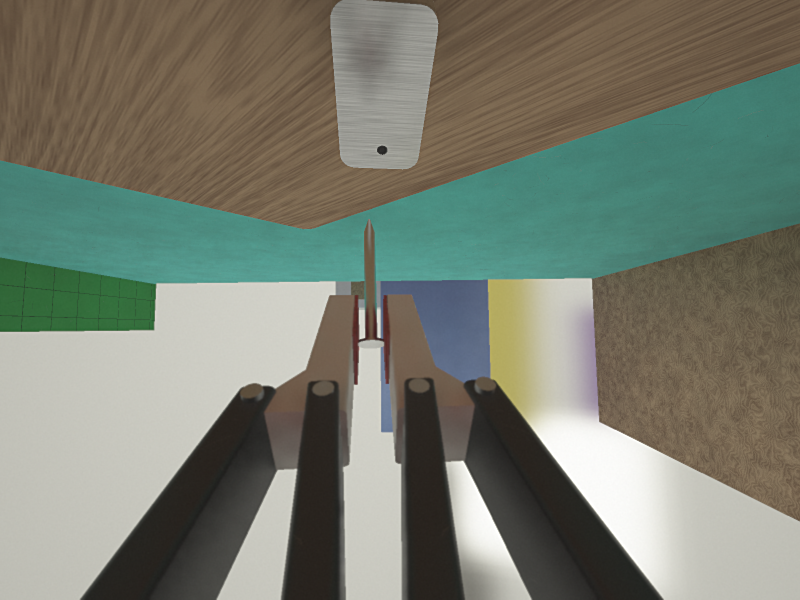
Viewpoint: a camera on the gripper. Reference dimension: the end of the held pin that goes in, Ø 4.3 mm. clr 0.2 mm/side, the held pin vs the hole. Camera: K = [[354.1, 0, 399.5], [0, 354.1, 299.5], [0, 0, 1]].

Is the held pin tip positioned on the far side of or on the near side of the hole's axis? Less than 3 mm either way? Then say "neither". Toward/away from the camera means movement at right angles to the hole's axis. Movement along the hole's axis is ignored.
neither
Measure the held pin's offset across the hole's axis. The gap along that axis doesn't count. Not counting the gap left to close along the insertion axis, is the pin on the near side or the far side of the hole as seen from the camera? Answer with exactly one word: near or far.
far
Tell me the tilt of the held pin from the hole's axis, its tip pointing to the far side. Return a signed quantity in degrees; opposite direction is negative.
-5
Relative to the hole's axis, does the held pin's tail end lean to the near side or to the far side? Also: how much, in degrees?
5 degrees to the far side
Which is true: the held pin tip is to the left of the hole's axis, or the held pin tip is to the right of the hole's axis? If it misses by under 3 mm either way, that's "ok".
Left
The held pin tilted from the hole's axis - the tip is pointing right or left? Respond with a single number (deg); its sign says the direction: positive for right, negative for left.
0
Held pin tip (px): (369, 219)
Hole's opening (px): (382, 150)
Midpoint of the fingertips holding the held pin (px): (371, 317)
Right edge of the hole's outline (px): (387, 150)
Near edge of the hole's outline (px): (382, 145)
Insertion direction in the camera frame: [-0.05, -0.87, 0.49]
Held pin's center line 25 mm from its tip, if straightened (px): (369, 271)
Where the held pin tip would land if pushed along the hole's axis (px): (368, 154)
